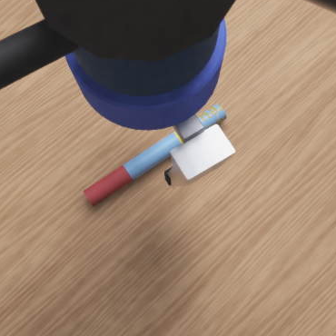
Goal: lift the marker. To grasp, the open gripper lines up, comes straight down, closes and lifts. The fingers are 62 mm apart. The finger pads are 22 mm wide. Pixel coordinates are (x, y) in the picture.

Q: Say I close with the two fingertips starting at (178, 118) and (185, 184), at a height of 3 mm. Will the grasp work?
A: Yes.
